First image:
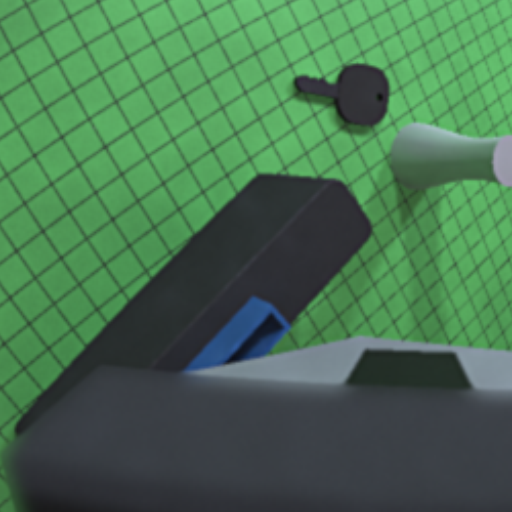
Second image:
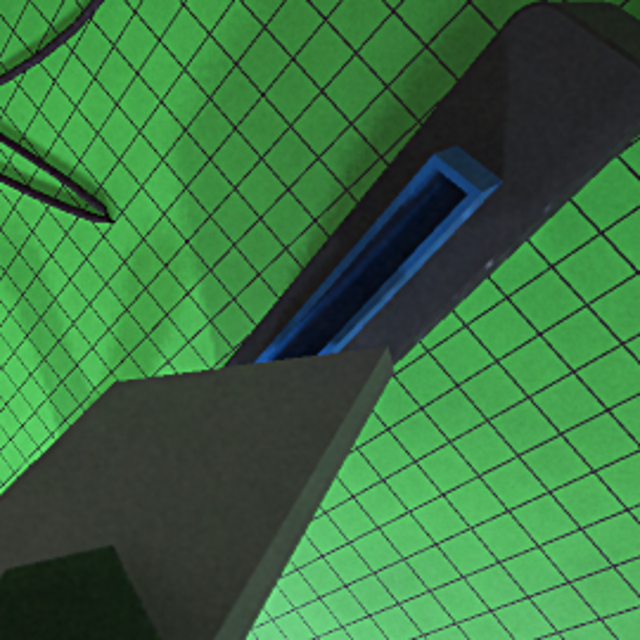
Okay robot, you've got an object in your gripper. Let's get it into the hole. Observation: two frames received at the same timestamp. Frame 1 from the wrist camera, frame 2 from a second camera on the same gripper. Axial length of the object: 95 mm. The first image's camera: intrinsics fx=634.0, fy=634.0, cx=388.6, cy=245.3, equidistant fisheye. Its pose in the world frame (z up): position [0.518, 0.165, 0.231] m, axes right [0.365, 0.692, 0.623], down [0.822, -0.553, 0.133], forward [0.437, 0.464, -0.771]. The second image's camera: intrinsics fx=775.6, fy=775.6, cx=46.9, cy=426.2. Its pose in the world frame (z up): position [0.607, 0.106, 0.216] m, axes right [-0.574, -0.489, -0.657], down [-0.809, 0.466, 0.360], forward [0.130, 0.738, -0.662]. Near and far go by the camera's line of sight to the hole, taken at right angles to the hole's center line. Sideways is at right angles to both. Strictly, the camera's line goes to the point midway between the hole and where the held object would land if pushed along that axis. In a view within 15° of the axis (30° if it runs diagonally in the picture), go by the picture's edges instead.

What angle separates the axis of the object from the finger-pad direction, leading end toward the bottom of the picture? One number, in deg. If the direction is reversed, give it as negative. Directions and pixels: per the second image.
-14
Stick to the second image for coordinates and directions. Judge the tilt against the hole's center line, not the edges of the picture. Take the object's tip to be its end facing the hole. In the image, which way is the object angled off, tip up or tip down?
Tip up
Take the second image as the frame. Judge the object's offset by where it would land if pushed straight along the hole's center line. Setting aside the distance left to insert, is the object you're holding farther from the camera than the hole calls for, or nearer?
Farther
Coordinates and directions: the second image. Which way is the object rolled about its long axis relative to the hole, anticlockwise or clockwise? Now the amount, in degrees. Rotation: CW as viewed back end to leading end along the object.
38° clockwise
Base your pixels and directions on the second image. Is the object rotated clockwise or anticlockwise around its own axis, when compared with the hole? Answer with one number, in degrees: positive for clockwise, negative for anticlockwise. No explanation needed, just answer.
38
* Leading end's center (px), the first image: (268, 364)
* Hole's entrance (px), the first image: (203, 402)
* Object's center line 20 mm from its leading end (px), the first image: (299, 372)
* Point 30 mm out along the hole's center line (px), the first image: (248, 441)
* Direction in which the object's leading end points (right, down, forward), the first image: [-0.57, 0.06, 0.82]
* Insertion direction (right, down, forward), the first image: [-0.62, -0.13, 0.77]
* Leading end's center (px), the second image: (237, 376)
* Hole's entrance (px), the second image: (326, 318)
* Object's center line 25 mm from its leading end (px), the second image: (186, 438)
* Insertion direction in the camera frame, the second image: [0.66, -0.36, 0.66]
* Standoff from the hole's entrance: 4.8 mm
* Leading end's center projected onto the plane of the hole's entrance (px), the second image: (247, 369)
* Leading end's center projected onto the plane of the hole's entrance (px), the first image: (261, 360)
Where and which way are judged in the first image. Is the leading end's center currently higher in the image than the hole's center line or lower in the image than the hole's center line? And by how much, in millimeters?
20.7 mm higher
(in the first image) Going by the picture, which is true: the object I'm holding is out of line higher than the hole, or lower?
higher
